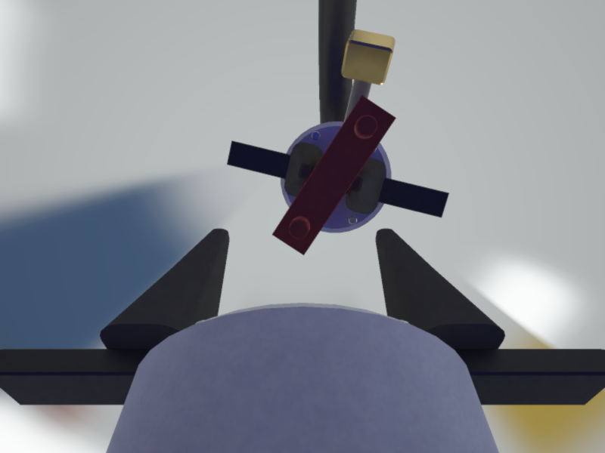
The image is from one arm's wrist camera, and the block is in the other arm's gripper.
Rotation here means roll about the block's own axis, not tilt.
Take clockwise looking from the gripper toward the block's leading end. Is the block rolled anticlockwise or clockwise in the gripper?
Anticlockwise
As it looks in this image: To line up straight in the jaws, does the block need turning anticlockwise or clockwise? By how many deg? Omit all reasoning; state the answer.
19° anticlockwise
